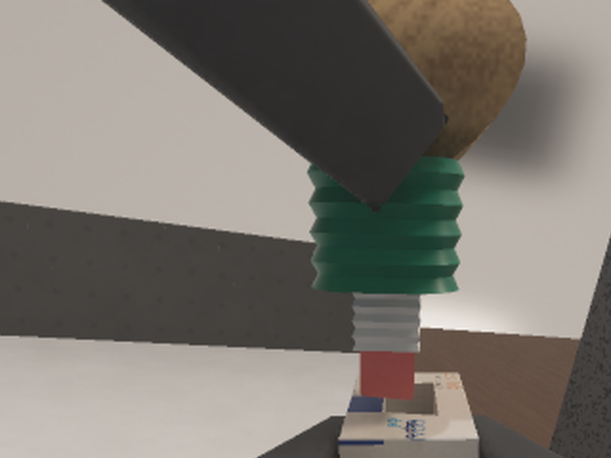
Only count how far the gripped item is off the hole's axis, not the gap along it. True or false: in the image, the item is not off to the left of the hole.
False
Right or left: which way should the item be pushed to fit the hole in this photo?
It should be pushed to the right.
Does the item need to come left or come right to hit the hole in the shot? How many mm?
Right, 3.6 mm
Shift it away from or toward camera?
Away
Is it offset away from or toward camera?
Toward
